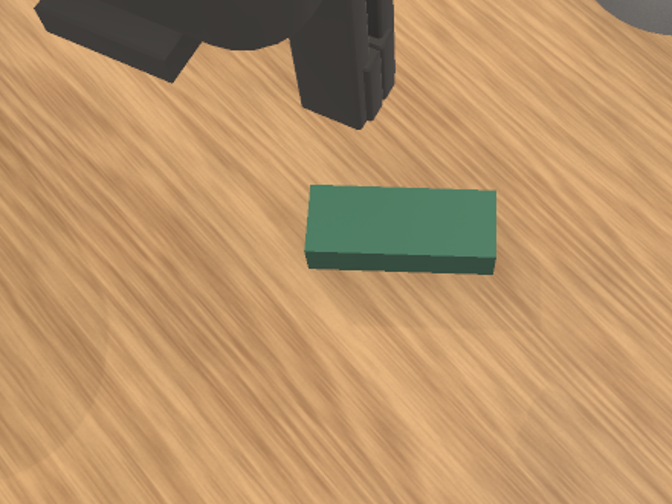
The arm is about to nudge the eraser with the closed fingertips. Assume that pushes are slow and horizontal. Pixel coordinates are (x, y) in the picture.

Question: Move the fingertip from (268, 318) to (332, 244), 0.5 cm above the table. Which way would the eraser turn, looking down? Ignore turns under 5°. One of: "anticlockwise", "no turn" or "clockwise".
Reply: clockwise
